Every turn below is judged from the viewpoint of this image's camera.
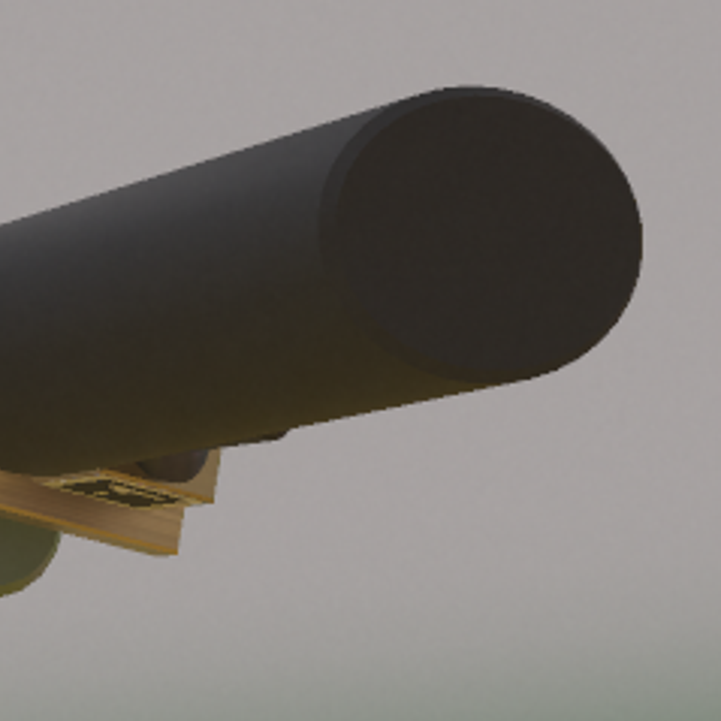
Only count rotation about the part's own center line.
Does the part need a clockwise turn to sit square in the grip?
yes
